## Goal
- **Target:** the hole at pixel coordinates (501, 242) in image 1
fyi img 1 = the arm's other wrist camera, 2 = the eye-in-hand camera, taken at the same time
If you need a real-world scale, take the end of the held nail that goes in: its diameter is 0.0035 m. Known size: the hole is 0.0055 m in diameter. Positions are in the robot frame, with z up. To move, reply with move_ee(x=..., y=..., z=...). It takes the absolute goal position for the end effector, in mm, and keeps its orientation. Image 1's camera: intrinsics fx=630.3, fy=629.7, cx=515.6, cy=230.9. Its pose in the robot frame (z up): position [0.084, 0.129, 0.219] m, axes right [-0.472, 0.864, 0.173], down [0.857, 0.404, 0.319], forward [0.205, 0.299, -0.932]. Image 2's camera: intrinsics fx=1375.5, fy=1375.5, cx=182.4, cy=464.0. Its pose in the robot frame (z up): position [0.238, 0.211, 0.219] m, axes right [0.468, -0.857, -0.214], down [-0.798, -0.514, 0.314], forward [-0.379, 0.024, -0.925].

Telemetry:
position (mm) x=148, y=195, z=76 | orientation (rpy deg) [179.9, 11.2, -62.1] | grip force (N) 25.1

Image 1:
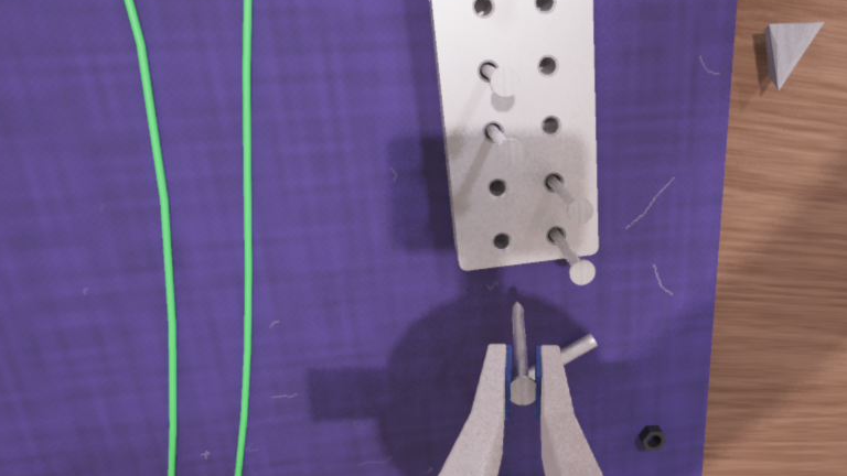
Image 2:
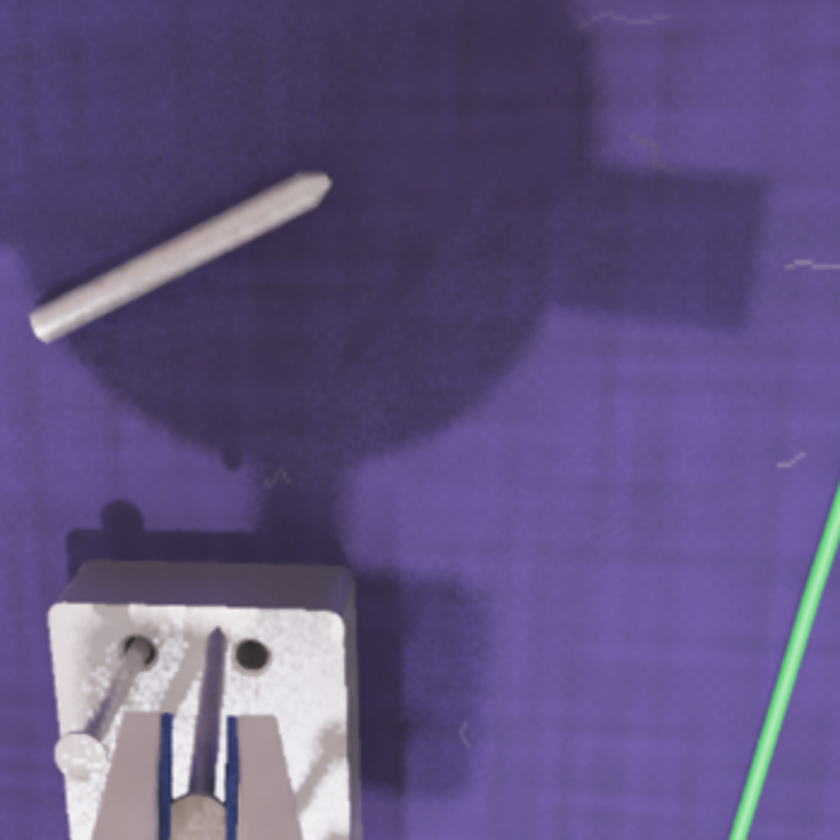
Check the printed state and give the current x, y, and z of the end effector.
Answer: x=148, y=195, z=76

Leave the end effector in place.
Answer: move_ee(x=148, y=195, z=76)
